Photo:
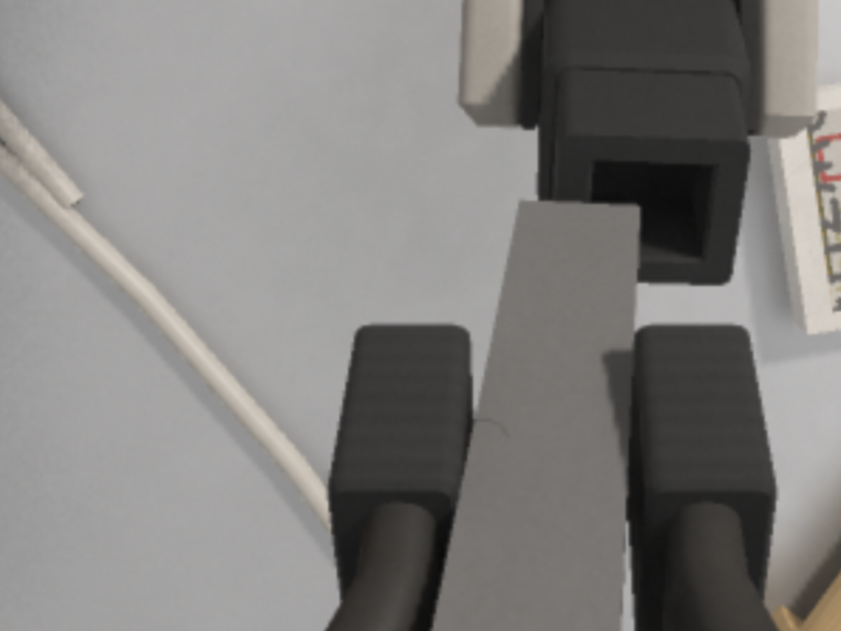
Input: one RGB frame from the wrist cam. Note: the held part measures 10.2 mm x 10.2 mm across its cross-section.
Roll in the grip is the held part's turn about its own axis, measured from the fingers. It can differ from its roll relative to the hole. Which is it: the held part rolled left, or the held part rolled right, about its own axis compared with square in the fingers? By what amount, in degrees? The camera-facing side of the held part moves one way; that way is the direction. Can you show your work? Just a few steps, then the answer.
Across its tip, its midline runs from (519, 250) to (638, 256)
Square in the fingers, that would run from (519, 250) to (638, 256)
So it's rolled about 0°
So: 0°

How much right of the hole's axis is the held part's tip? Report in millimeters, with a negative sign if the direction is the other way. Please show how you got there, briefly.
Tip at (578, 253), hole at (648, 212)
Gap along the axis ≈ 5.4 mm
Pushed straight in, it lands at (577, 213)
Its miss has a component of 71.0 px left
Scale that way ≈ 11.22 px/mm
Offset = 71.0 / 11.22 = 6.3 mm
So: -6.3

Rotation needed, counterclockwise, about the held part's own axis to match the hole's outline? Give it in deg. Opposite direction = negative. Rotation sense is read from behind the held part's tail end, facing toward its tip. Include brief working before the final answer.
Across its tip, its midline runs from (519, 250) to (638, 256)
Matched to the hole, that would run from (519, 248) to (638, 259)
So it's rolled about 3° counterclockwise
So: -3

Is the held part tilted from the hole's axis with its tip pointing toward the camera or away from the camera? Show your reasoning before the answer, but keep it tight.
If it were straight, the held part would be seen about 41° from end-on
It's seen about 35° from end-on
Its tail end leans 41 - 35 = 6° toward the camera, so its tip points away from the camera
So: away

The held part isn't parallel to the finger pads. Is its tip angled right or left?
right

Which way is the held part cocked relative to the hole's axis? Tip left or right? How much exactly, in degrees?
right, 4°

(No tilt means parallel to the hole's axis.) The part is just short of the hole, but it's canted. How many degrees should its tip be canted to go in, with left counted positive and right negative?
+4°
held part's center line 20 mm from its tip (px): (559, 413)
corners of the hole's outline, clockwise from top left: (593, 163), (714, 167), (701, 260), (586, 256)
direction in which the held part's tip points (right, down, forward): [0.09, -0.40, 0.91]
